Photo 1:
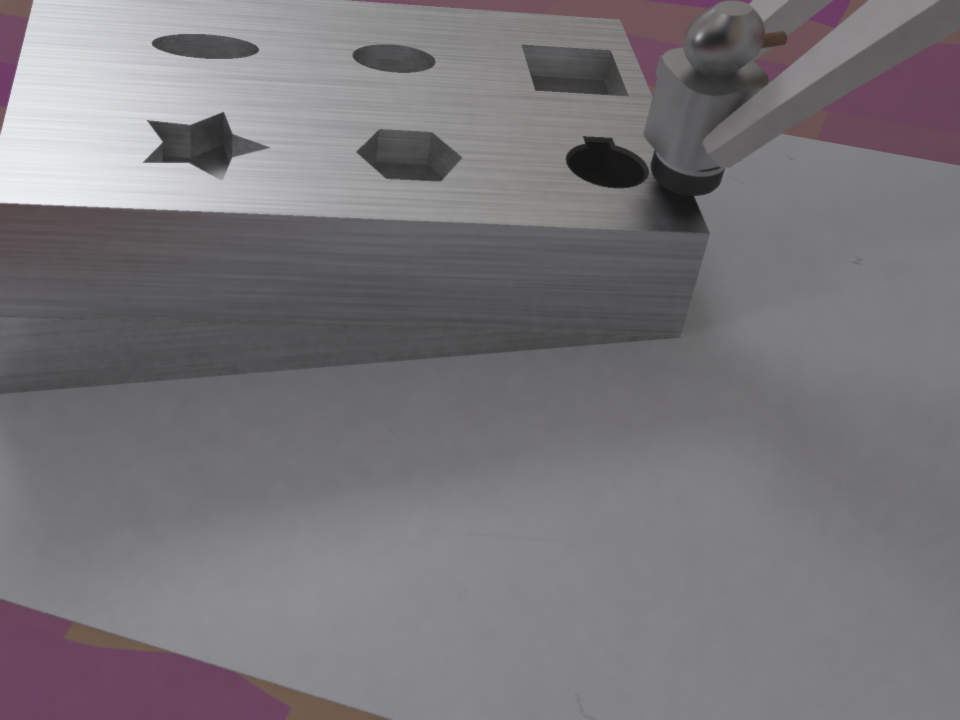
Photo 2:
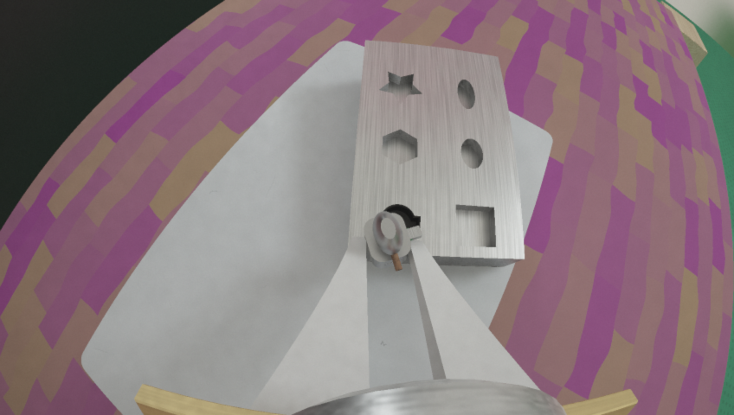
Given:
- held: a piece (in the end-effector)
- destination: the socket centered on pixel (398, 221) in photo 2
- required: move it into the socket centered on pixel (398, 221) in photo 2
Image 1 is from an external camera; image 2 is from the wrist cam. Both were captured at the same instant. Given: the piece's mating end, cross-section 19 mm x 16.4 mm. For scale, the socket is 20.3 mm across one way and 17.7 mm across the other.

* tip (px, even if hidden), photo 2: (386, 249)
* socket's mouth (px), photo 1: (607, 165)
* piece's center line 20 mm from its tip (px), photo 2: (386, 241)
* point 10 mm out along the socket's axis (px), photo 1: (615, 127)
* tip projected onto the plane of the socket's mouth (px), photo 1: (683, 182)

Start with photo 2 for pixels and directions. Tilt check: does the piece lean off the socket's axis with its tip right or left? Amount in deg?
4° right

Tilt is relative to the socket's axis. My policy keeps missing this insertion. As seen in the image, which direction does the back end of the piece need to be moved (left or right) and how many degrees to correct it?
Right, 4 degrees

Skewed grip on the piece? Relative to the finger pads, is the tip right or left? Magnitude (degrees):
6° right
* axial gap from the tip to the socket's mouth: 0.21 cm
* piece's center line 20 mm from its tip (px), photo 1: (706, 100)
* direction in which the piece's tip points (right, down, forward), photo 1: [-0.14, 0.72, 0.68]

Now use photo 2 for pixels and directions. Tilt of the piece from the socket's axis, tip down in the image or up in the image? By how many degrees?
1° down

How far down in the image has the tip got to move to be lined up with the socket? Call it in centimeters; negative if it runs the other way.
-1.63

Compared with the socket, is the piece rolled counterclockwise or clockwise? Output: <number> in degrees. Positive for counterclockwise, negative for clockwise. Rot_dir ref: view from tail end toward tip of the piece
20

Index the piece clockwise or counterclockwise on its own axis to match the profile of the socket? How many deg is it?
20° clockwise
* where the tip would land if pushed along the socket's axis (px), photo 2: (385, 250)
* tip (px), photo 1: (685, 174)
